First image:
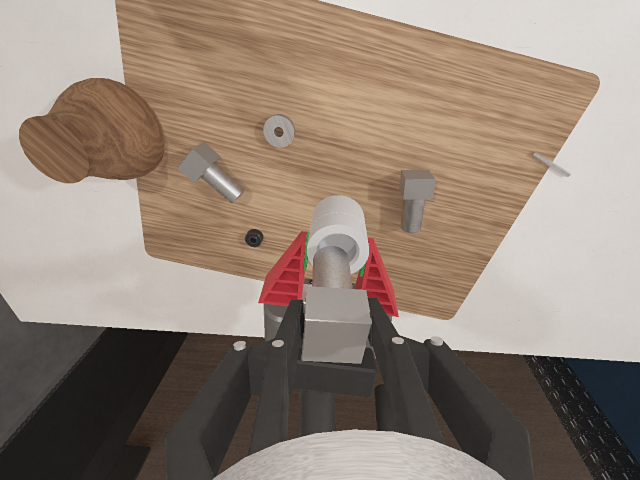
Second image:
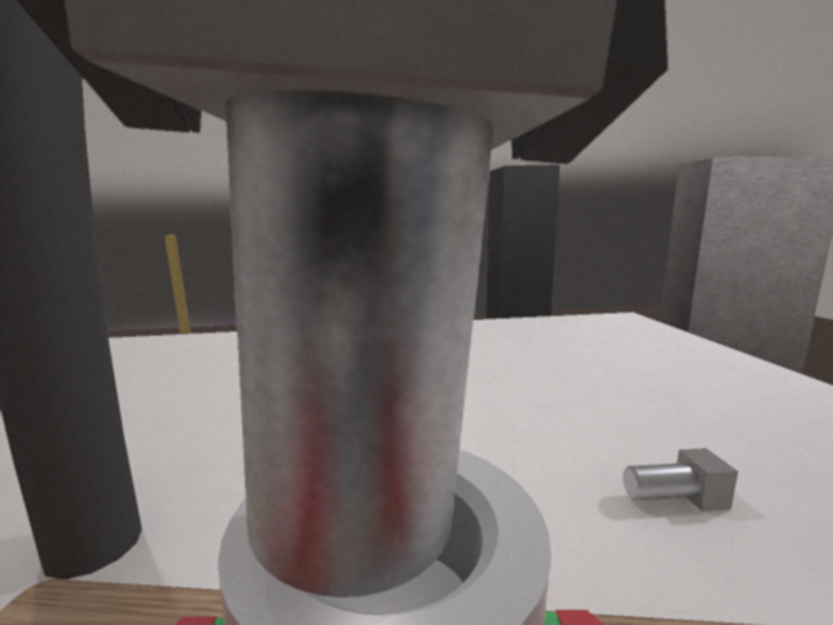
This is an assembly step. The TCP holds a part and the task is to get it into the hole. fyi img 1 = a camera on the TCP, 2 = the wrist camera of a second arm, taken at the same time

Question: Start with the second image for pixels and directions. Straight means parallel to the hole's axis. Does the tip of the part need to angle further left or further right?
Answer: Further right
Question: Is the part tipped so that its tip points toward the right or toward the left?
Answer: Its tip points toward the left.
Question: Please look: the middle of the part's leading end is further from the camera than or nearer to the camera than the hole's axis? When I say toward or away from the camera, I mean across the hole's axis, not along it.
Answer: nearer
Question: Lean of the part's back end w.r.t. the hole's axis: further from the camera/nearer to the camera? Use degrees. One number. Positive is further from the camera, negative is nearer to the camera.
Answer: -2
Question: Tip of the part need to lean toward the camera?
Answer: Yes
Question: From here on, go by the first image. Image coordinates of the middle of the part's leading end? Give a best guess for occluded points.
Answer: (330, 258)
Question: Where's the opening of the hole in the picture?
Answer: (337, 252)
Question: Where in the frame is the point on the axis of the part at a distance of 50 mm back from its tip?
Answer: (333, 311)
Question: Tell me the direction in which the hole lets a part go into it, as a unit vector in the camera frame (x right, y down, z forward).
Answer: [0.04, -0.53, 0.85]
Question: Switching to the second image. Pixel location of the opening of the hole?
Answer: (388, 517)
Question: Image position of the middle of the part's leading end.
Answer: (352, 523)
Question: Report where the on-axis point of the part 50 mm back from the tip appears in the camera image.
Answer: (365, 94)
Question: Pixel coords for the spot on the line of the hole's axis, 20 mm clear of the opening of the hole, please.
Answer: (387, 385)
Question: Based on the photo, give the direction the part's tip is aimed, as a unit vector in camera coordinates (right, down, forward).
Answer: [-0.06, 0.96, 0.28]
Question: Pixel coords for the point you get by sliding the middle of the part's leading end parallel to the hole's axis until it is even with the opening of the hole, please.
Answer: (353, 541)
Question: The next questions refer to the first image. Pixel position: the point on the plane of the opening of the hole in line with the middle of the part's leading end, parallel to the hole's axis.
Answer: (330, 256)
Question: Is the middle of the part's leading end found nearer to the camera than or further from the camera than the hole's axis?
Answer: further
